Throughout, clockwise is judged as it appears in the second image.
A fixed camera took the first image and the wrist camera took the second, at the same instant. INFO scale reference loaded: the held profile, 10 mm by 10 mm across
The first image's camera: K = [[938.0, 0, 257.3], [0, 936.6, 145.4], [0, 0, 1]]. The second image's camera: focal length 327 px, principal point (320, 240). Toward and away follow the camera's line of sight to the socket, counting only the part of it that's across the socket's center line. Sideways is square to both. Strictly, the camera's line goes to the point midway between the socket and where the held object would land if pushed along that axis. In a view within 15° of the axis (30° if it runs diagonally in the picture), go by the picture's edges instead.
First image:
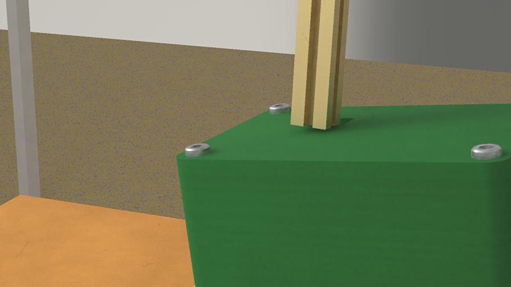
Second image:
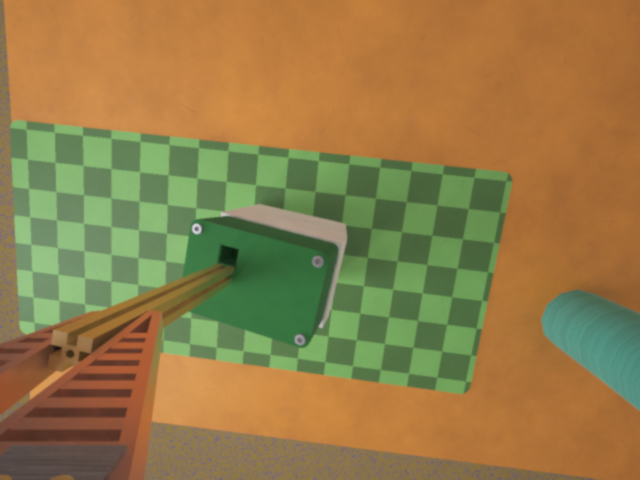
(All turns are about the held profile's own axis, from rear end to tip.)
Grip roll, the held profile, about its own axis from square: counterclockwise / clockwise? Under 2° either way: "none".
clockwise
